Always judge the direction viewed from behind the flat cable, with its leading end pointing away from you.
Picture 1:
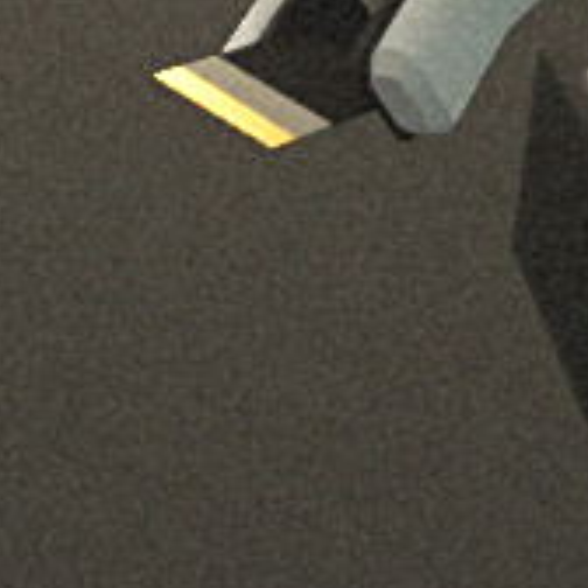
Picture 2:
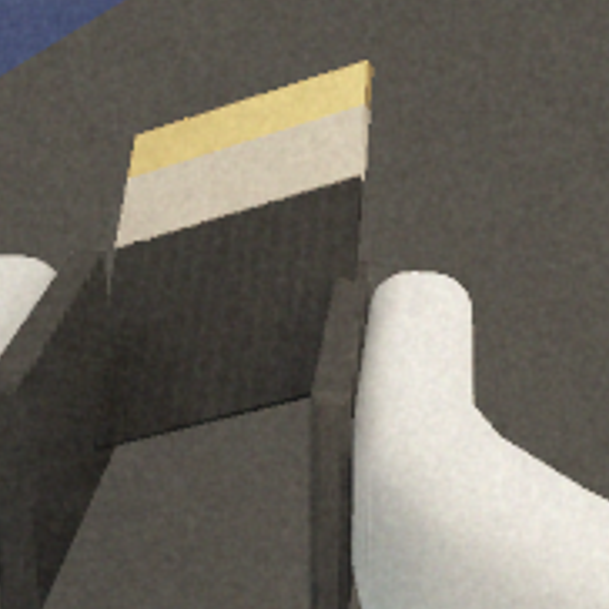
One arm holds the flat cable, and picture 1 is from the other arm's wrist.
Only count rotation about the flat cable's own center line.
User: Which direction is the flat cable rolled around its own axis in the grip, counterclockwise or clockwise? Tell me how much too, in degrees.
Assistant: Counterclockwise, 27.1 degrees
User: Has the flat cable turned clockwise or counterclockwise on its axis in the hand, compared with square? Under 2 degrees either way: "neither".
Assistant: Counterclockwise
